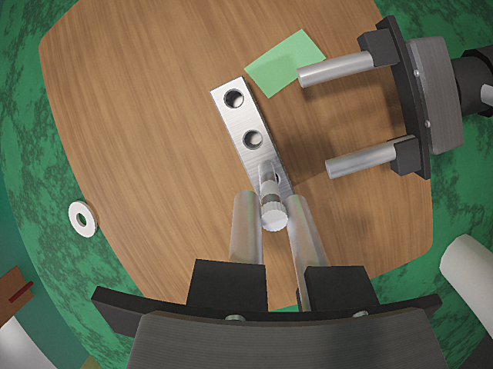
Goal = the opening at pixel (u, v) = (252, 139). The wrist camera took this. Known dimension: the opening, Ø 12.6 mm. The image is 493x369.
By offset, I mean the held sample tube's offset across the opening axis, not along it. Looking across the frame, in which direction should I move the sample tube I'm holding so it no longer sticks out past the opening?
To the left.
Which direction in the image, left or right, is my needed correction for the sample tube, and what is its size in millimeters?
Left, 9.8 mm
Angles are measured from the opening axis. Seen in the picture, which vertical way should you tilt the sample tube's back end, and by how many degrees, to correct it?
Up, 13°
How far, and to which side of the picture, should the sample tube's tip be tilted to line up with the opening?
5° to the right
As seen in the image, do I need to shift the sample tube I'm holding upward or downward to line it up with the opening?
upward
